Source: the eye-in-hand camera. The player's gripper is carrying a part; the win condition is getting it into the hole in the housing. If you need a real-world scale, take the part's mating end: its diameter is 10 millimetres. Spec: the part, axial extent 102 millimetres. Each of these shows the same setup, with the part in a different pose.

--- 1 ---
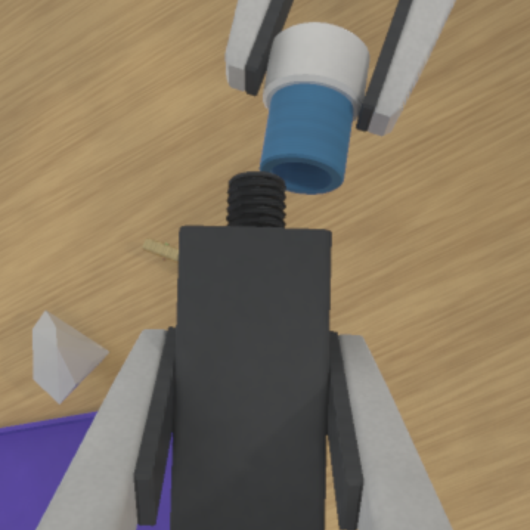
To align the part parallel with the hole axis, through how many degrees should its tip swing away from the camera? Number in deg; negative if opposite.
0
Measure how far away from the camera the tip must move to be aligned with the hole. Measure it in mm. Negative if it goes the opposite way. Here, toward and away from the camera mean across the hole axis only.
3
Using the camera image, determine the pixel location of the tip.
(256, 183)

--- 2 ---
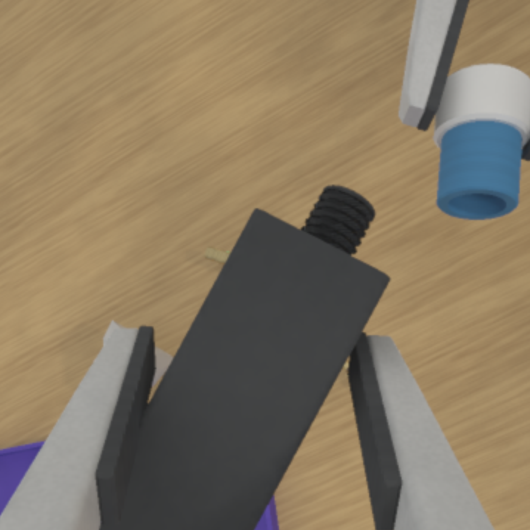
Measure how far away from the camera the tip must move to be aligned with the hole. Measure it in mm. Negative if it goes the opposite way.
19
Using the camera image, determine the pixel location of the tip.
(349, 201)
